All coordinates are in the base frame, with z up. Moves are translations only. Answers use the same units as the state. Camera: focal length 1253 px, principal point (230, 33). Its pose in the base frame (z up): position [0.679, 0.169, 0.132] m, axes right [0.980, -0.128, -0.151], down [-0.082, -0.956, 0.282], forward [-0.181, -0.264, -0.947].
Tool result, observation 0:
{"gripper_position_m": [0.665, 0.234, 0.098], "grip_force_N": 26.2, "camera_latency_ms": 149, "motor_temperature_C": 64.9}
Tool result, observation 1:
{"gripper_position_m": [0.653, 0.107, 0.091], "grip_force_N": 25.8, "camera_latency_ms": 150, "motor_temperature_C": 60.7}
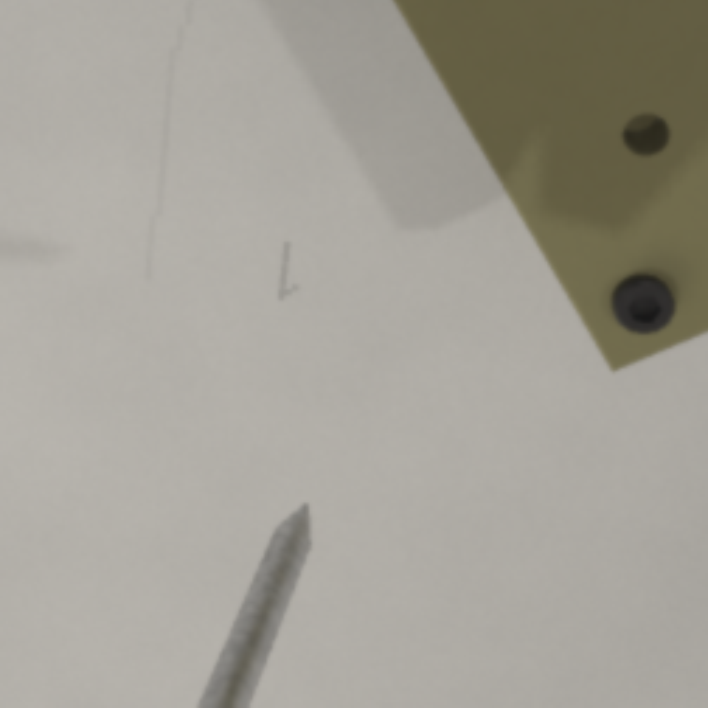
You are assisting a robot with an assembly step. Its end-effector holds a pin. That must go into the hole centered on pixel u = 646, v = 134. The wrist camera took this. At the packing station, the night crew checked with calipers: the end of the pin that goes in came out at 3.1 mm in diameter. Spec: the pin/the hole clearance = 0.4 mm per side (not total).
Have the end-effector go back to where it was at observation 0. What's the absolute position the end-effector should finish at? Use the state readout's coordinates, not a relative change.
[0.665, 0.234, 0.098]
